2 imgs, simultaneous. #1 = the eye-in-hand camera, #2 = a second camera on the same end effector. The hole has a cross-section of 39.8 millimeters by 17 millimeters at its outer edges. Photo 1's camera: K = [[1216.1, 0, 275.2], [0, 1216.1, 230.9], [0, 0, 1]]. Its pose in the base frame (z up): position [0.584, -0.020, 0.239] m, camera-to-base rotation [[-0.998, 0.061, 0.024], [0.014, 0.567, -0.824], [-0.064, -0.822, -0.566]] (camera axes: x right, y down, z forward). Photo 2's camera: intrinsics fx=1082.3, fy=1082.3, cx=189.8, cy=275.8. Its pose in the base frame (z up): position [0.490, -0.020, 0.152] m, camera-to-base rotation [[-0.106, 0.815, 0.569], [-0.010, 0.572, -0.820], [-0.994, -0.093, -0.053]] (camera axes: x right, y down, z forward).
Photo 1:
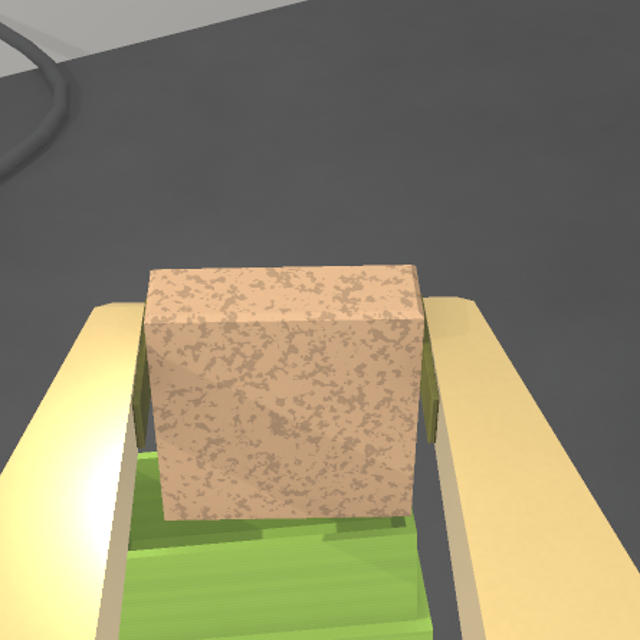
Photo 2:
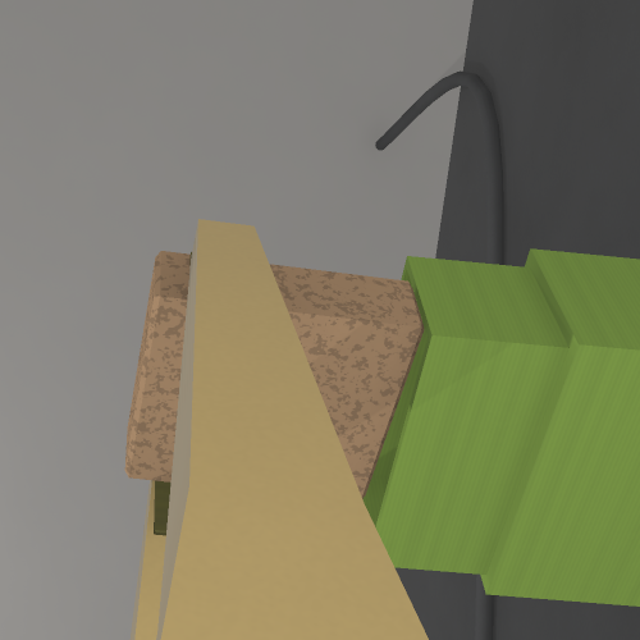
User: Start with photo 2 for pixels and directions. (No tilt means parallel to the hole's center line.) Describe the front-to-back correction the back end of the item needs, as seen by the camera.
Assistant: Leaning away from the camera

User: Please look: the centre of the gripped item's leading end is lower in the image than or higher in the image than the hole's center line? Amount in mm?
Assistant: Higher, 3 mm

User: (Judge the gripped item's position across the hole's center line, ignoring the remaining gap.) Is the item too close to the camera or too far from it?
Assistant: Too close

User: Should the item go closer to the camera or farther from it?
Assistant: Farther

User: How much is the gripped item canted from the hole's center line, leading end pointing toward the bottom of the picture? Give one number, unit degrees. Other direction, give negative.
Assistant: +1

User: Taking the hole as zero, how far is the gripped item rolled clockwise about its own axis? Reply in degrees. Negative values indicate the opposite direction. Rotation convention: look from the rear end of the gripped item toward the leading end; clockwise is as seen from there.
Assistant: +3

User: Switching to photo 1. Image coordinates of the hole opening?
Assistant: [255, 492]

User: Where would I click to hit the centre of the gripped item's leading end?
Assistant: [287, 492]

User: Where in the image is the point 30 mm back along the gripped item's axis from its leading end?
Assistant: [284, 325]

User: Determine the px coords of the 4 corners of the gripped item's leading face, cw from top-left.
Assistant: [174, 470], [399, 467], [405, 515], [170, 519]

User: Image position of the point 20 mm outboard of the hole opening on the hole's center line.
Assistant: [244, 385]

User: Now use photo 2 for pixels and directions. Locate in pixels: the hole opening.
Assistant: [387, 413]

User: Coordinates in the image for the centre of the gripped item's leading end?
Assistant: [388, 395]

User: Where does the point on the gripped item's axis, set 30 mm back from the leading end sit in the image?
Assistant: [180, 372]

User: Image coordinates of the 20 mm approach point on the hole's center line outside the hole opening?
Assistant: [251, 401]

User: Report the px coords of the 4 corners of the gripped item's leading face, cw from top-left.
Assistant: [412, 288], [424, 328], [365, 495], [357, 452]

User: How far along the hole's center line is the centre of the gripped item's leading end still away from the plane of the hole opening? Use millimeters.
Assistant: 1 mm

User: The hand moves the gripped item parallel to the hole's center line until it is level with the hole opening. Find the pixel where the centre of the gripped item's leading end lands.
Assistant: [394, 396]

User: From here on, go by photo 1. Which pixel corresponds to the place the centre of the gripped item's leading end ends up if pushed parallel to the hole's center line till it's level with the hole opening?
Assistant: [287, 497]

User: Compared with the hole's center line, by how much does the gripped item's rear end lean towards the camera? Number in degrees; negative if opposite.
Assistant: +1

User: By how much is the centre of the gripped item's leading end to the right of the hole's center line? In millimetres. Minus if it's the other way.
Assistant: +4

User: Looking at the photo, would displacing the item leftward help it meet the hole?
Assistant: Yes
